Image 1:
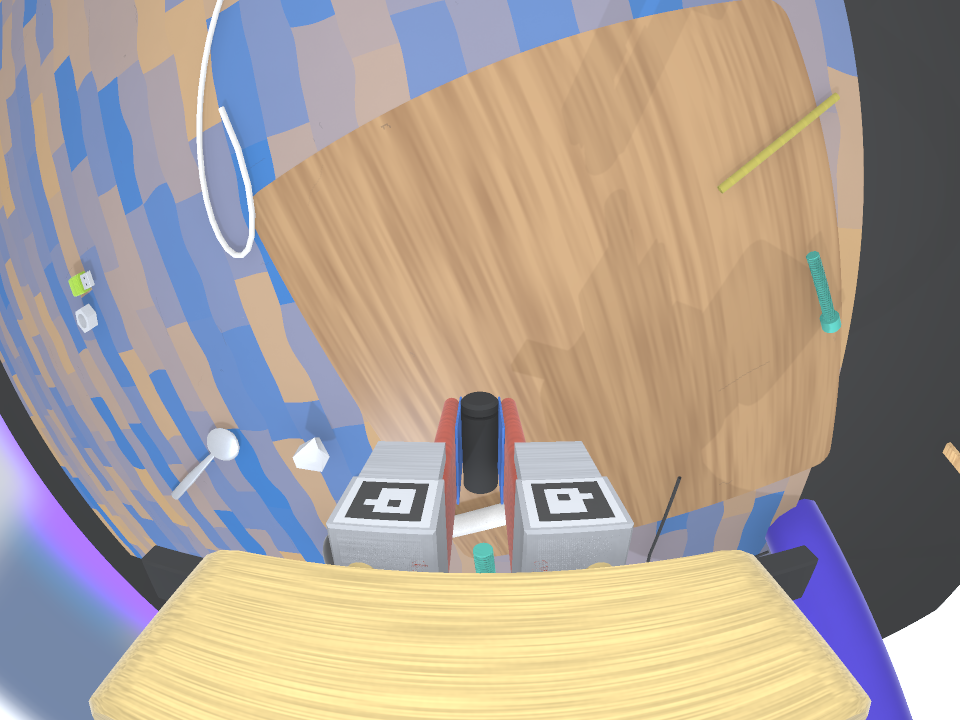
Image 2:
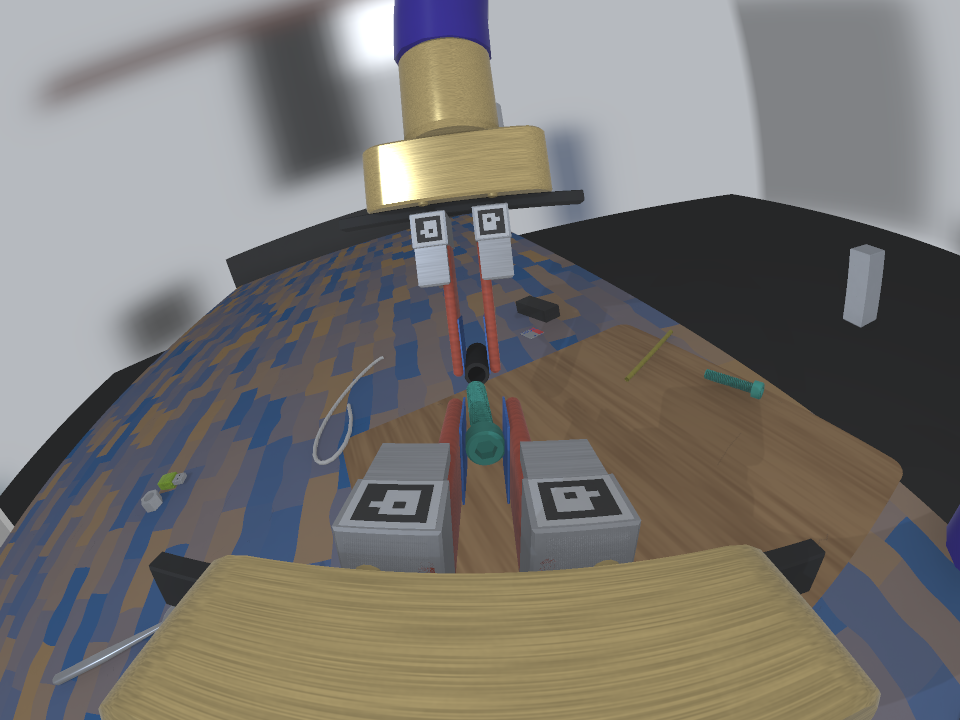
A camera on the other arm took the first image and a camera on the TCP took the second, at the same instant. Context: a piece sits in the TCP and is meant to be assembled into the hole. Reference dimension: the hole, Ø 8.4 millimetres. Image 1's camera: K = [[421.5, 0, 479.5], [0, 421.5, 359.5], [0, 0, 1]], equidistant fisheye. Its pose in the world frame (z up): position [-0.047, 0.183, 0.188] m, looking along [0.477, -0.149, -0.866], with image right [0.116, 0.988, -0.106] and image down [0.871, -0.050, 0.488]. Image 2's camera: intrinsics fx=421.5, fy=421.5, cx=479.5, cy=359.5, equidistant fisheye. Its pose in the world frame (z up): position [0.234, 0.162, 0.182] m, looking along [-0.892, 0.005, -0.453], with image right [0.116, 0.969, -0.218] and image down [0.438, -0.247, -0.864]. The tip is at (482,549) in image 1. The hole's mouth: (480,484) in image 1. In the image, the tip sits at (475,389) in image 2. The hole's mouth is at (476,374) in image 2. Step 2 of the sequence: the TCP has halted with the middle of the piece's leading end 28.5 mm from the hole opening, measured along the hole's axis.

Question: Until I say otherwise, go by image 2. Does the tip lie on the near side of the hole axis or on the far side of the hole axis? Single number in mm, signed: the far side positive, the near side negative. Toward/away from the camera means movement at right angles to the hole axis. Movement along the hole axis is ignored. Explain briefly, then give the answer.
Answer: Image 2: tip at (475,389), hole at (476,374)
Image 1: tip at (482,549), hole at (480,484)
Let g be the gap along the axis, d the offset away from image 2's camera, and s the offset to the right in image 2
s ≈ -0.2 mm
In image 2 it looks 5.9 mm out along the axis: 0.37 g + 0.93 d = 5.9
In image 1 it looks 25.5 mm out along the axis: 0.79 g - 0.61 d - 0.08 s = 25.5
Solving: g = 28.4 mm, d = -5.0 mm
Answer: -5.0
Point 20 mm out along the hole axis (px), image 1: (481,525)
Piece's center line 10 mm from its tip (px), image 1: (484,565)
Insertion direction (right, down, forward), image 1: [-0.01, -0.93, -0.36]
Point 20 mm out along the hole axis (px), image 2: (476,391)
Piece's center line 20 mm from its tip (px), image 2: (479,410)
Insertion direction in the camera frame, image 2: [0.00, -0.33, 0.94]
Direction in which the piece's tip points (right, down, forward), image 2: [-0.07, -0.33, 0.94]
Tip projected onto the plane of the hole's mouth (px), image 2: (476,365)
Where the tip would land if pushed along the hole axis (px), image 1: (482,492)
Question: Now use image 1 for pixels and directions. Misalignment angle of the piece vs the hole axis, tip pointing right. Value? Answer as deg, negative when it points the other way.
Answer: -4
